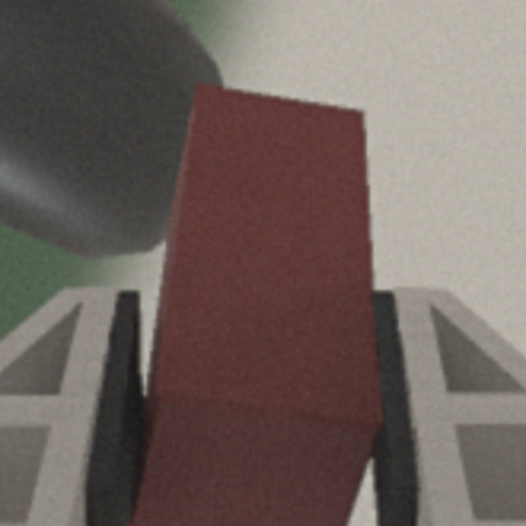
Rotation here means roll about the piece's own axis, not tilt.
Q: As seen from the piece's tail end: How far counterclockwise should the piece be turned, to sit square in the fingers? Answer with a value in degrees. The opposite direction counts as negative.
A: 10

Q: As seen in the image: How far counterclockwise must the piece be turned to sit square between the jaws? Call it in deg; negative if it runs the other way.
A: 10

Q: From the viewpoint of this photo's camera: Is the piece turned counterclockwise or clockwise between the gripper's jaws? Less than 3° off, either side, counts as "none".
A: Clockwise

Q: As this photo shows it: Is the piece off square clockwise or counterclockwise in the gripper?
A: Clockwise
